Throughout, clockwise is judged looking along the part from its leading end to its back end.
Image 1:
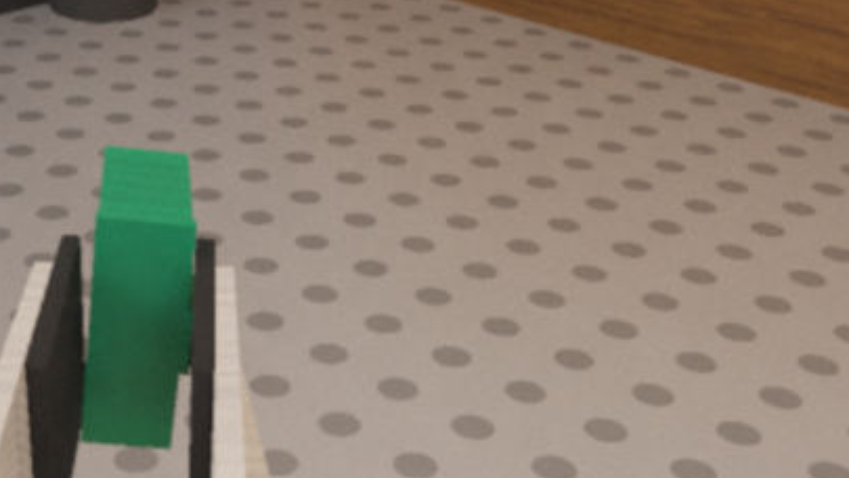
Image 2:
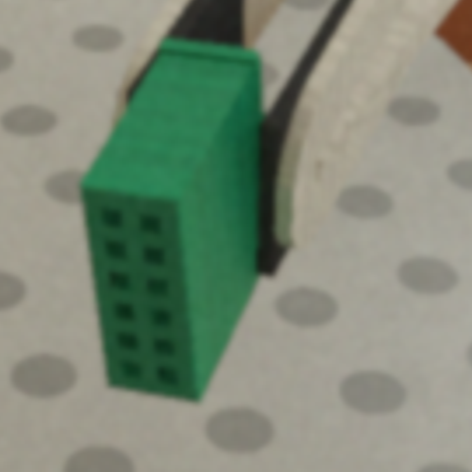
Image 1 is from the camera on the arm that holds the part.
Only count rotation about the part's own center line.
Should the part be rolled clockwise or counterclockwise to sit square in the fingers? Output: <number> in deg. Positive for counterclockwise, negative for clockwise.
-5
